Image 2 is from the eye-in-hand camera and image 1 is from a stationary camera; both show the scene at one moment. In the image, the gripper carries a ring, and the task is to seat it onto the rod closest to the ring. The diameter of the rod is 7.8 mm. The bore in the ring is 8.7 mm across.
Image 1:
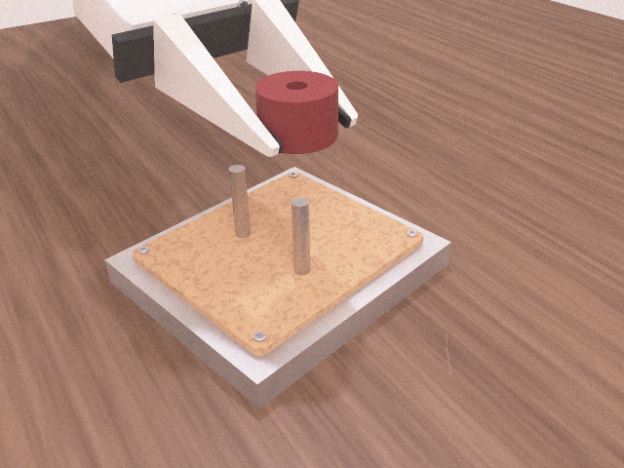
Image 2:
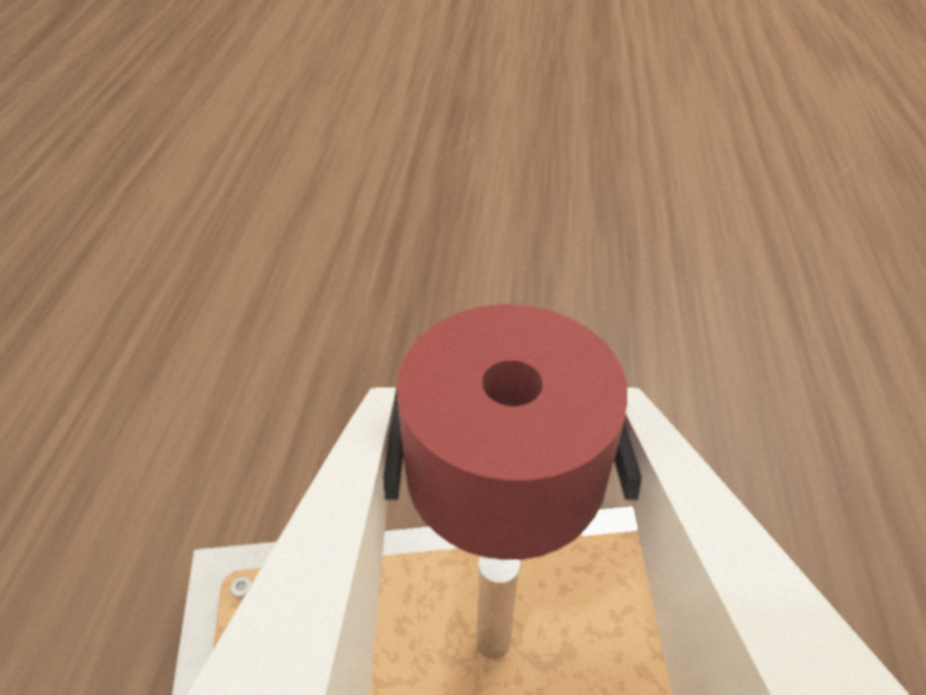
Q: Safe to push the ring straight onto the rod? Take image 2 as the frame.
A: Yes. It's lined up and straight, so push it straight on.
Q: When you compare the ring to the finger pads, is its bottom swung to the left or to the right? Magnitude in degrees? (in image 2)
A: 0.0 degrees
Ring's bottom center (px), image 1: (298, 135)
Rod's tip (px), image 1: (300, 201)
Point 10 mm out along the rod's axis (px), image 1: (299, 182)
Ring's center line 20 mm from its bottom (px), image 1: (296, 89)
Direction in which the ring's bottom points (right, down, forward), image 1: [0.02, 0.82, 0.57]
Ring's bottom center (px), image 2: (505, 469)
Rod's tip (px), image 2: (499, 563)
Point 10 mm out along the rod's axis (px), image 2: (501, 537)
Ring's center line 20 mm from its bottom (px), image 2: (511, 389)
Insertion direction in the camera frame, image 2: [0.00, 0.69, 0.72]
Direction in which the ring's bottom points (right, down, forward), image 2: [0.00, 0.69, 0.73]
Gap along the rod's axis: 31.9 mm
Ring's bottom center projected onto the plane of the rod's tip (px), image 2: (499, 563)
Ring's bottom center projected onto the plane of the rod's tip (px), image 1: (300, 201)
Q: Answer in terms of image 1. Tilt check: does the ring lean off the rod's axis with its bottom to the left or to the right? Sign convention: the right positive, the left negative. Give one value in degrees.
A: +0.1
